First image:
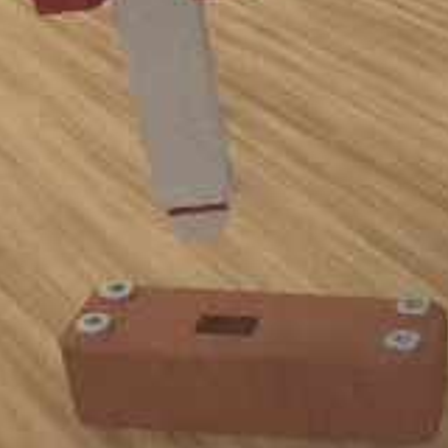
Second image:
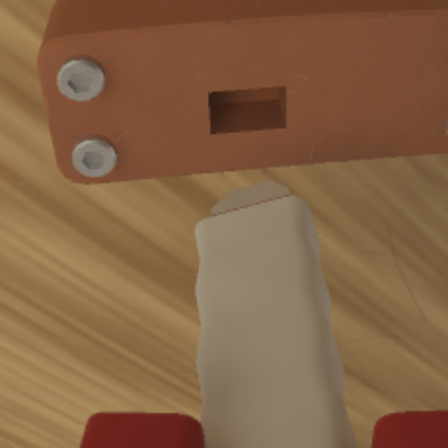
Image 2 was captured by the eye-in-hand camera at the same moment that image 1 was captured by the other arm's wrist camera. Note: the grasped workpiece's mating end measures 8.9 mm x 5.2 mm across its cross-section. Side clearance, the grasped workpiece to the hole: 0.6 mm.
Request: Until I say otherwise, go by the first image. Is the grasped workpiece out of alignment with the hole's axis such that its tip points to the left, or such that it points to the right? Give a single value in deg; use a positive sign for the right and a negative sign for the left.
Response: 3
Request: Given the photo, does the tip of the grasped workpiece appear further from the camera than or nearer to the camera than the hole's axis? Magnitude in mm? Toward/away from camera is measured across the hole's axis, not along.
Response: nearer, 1.2 mm
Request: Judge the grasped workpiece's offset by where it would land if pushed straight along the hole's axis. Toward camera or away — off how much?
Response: 1.2 mm toward the camera.
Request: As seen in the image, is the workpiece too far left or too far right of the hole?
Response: Too far left
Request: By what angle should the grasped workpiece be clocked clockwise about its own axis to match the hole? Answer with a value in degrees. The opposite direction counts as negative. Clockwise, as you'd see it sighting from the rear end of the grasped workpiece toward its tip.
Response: 15
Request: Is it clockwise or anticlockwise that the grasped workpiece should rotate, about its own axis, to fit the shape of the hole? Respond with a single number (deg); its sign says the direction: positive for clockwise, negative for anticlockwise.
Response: 15
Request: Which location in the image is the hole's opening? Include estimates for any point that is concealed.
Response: (226, 324)
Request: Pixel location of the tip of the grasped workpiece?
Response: (204, 236)
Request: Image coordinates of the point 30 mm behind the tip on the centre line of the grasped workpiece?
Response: (165, 39)
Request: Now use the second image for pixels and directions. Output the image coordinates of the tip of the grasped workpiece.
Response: (253, 195)
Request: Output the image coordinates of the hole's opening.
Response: (247, 110)
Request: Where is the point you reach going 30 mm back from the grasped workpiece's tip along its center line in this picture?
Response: (275, 402)
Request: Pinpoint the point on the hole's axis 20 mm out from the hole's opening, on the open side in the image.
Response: (266, 202)
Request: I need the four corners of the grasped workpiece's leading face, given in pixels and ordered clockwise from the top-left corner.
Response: (229, 191), (271, 179), (277, 199), (237, 210)
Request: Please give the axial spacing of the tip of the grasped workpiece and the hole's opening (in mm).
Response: 16.3 mm
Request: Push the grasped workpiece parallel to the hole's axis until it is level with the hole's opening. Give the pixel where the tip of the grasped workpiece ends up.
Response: (240, 121)
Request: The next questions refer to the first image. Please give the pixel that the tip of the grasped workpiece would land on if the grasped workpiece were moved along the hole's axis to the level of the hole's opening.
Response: (218, 329)
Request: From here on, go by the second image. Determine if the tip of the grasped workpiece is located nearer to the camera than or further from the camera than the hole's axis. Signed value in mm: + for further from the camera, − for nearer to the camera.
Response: 1.5
